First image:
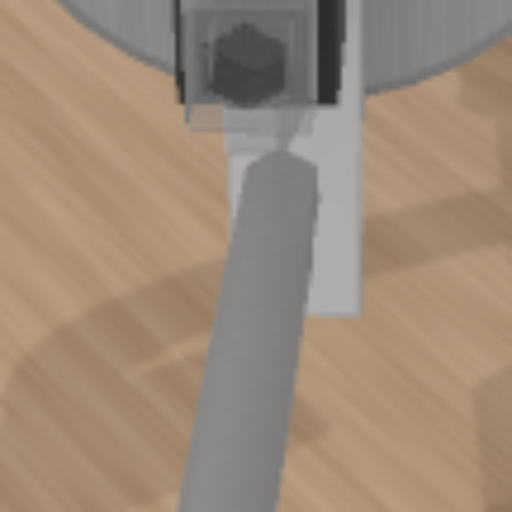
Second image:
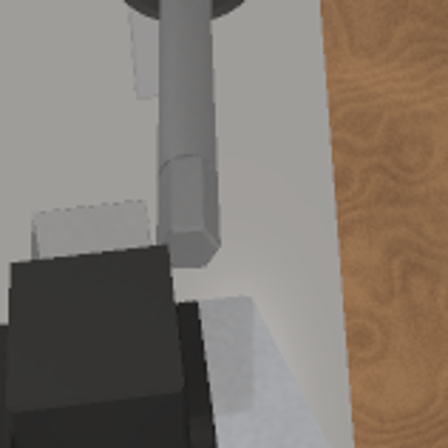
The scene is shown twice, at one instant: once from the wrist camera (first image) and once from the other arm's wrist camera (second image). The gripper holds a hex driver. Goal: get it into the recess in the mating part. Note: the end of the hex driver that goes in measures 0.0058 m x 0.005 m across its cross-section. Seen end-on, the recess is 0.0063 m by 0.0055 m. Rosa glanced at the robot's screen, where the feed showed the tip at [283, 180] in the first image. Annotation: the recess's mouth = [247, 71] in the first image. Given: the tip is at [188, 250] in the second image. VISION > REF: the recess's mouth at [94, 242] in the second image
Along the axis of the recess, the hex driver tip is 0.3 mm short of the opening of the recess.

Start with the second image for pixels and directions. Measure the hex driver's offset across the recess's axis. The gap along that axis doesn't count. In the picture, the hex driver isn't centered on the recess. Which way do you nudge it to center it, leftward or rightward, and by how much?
Leftward, 8.2 mm
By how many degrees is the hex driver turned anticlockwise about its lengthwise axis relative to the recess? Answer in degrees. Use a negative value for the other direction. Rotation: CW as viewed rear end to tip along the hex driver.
2
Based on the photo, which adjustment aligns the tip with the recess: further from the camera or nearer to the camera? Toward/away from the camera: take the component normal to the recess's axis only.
Nearer
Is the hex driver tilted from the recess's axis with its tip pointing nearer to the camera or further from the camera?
Further
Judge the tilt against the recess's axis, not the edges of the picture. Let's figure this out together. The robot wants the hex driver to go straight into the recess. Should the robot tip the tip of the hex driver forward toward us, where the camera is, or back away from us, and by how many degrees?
Forward toward us, 2 degrees.
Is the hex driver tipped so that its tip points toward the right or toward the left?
Its tip points toward the left.
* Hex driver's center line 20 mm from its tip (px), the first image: [255, 346]
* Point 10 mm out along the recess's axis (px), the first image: [235, 135]
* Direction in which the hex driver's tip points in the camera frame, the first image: [0.07, -0.64, 0.77]
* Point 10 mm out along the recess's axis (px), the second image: [91, 173]
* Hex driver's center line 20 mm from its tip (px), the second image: [186, 114]
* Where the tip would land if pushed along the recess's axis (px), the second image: [188, 252]
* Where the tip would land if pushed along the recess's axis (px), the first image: [283, 178]
